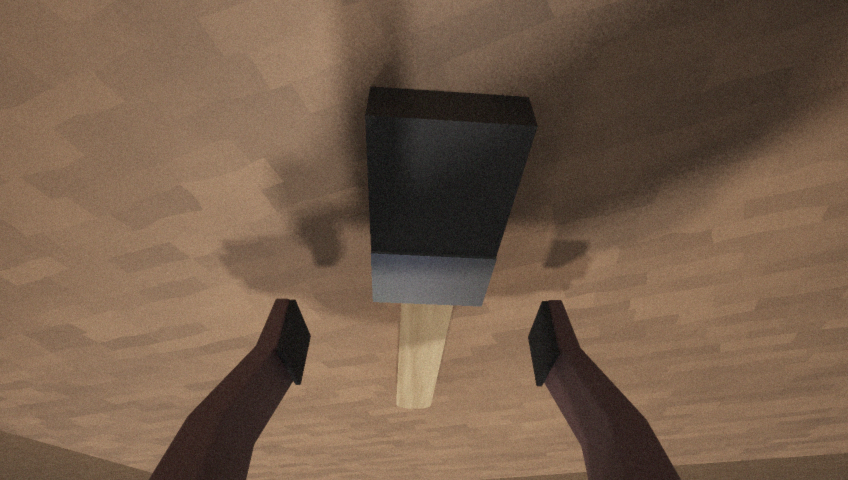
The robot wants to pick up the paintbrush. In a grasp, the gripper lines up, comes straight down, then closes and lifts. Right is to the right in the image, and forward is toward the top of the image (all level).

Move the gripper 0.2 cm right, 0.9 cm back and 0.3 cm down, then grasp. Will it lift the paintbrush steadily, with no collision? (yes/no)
no

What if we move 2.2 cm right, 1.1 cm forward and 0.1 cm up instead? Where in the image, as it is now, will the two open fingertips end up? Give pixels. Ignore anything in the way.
(368, 302) and (615, 304)

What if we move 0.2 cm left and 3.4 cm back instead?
(317, 363) and (510, 365)
